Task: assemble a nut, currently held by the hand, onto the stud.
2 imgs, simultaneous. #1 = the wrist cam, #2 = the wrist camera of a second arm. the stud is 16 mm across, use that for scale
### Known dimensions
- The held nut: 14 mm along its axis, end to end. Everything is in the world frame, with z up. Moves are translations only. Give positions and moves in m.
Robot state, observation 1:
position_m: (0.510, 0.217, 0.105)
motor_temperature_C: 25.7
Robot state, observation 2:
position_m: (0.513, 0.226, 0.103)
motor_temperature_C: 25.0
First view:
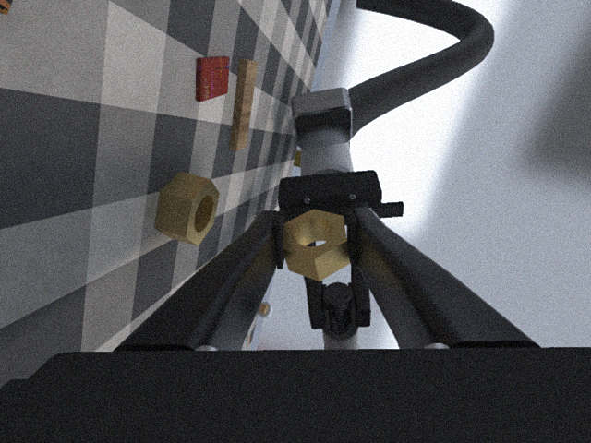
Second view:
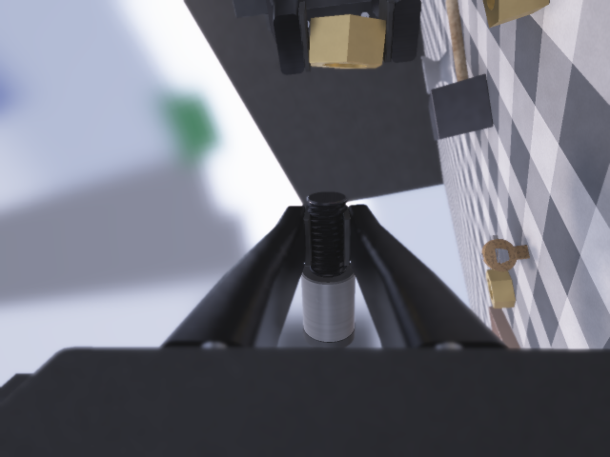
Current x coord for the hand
0.513 m

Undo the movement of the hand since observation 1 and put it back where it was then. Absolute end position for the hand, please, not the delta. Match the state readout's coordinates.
(0.510, 0.217, 0.105)
